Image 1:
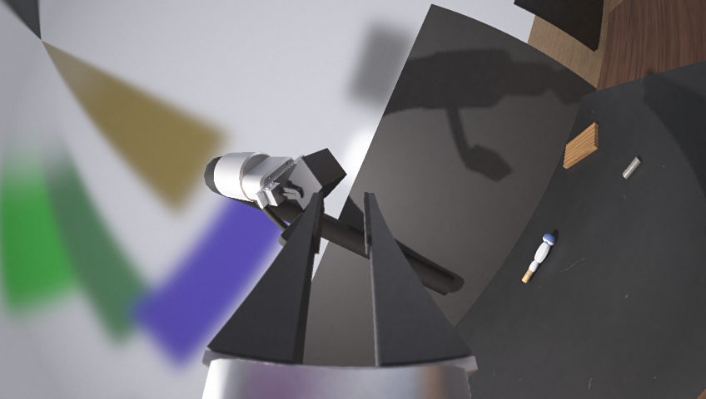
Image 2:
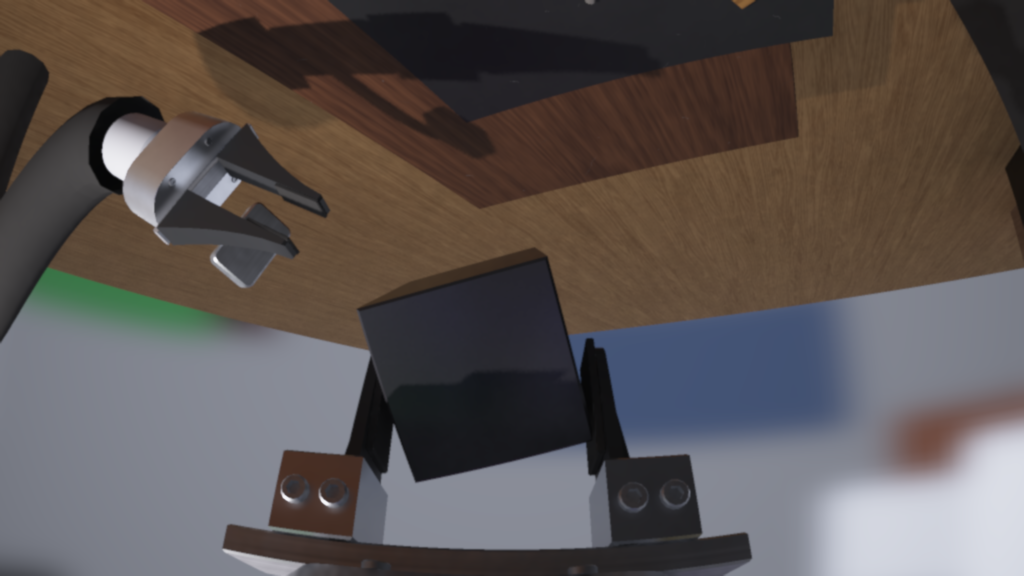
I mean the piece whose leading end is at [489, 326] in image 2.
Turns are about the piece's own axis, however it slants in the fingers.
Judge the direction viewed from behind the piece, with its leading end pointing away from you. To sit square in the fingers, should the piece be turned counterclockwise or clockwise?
clockwise
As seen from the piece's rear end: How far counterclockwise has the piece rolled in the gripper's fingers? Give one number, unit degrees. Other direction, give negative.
+15
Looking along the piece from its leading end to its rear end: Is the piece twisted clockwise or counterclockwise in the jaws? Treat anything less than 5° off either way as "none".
clockwise
